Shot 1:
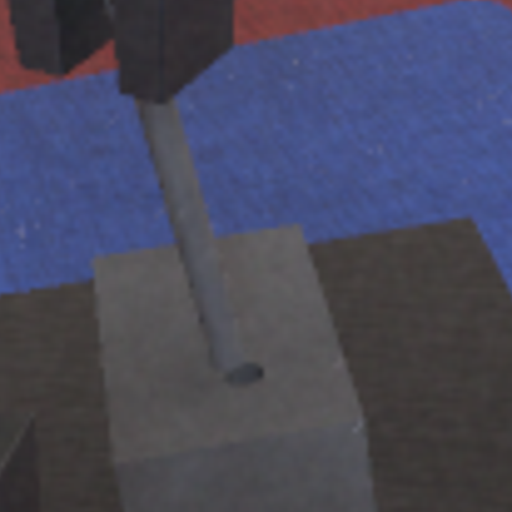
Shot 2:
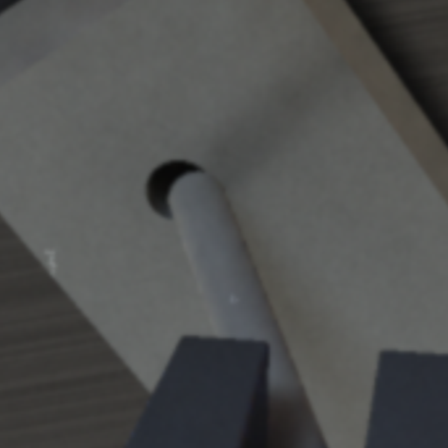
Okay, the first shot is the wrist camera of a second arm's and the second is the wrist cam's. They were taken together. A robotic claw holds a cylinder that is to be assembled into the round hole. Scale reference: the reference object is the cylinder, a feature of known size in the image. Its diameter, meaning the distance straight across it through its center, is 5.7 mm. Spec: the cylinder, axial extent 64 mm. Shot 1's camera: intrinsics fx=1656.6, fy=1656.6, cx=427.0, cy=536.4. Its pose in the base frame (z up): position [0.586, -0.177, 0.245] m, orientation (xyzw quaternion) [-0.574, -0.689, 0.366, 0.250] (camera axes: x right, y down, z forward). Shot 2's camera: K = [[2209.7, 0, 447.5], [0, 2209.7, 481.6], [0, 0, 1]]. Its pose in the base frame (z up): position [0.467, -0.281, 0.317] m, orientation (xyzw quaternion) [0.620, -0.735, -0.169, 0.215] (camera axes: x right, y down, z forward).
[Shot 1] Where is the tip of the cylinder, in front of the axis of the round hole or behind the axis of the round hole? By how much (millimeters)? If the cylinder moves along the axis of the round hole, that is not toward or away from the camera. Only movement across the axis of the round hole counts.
behind, 1 mm
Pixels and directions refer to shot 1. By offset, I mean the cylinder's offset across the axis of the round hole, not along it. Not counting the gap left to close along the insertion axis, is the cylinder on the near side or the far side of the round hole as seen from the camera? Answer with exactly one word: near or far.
far
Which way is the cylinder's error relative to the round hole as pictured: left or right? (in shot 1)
Left
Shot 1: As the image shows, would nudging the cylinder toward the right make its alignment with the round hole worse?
No
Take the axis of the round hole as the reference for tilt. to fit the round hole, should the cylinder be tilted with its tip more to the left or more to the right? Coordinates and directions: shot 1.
left
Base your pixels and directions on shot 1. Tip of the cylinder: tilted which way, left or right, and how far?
6° to the right
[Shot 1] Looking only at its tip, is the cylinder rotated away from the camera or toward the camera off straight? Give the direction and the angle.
Toward the camera, 7°
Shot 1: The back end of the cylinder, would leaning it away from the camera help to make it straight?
No
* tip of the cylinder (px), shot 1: (230, 362)
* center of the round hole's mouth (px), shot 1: (243, 374)
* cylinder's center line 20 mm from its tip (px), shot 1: (196, 243)
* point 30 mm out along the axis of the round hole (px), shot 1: (213, 198)
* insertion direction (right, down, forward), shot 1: [0.08, 0.79, 0.61]
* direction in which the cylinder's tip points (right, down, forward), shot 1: [0.20, 0.84, 0.51]
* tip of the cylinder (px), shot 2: (197, 198)
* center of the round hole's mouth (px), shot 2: (178, 190)
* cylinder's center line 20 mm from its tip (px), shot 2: (233, 293)
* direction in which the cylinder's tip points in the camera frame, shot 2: [-0.26, -0.55, 0.80]
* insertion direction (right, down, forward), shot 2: [-0.11, -0.51, 0.85]
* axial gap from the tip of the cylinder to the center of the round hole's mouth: 2 mm
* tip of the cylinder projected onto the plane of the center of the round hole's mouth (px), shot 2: (197, 190)
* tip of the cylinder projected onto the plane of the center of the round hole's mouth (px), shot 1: (232, 372)
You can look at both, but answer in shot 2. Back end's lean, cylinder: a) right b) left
a
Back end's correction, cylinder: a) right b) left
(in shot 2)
b
